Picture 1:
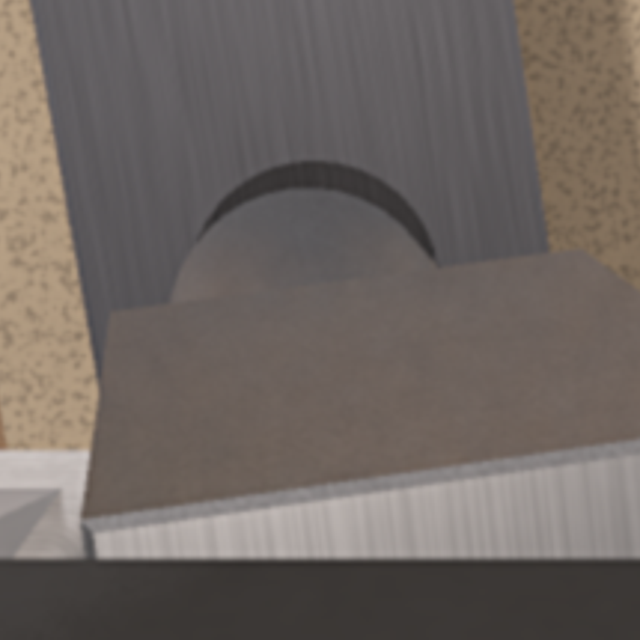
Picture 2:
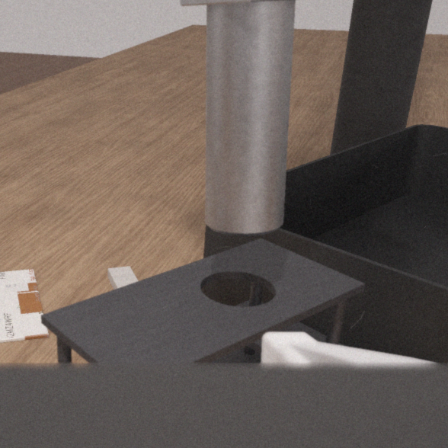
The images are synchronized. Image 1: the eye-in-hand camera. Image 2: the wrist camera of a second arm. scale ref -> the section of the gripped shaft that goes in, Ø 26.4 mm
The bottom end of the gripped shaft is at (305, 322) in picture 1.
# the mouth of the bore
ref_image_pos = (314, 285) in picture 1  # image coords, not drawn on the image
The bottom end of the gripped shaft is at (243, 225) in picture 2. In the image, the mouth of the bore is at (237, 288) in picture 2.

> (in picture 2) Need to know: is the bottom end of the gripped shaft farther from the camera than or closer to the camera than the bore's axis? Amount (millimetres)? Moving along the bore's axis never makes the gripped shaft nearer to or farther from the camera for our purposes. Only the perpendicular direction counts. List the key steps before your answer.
Tip at (243, 225), bore at (237, 288)
Gap along the axis ≈ 24.9 mm
Pushed straight in, it lands at (237, 288)
Its miss has a component of 0.2 px closer to the camera
Scale that way ≈ 1.29 px/mm
Offset = 0.2 / 1.29 = 0.2 mm
Final answer: 0.2 mm closer
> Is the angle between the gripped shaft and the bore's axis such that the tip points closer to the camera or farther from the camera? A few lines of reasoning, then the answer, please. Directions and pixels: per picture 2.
Tip at (243, 225)
50 mm back along its center line: (248, 74)
If it were straight, that would be at (258, 76)
The difference has a component of 2.2 px farther from the camera
At about 0.58 px/mm, that's 2.2 / 0.58 = 3.8 mm
Its tail end leans asin(3.8 / 50) = 4° that way, so its tip points closer to the camera
Final answer: closer
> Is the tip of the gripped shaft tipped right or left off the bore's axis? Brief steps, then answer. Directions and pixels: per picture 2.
Tip at (243, 225)
50 mm back along its center line: (248, 74)
If it were straight, that would be at (258, 76)
The difference has a component of 10.7 px left
At about 3.26 px/mm, that's 10.7 / 3.26 = 3.3 mm
Its tail end leans asin(3.3 / 50) = 4° that way, so its tip points right
Final answer: right
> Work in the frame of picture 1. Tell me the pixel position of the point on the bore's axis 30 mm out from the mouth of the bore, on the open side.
(303, 334)
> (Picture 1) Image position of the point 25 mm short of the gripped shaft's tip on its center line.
(324, 371)
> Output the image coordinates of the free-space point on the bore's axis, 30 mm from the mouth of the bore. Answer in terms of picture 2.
(245, 211)
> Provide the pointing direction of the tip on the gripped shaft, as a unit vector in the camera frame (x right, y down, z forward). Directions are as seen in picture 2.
[0.05, 0.92, 0.38]
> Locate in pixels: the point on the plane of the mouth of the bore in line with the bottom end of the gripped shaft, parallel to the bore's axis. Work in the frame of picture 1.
(314, 282)
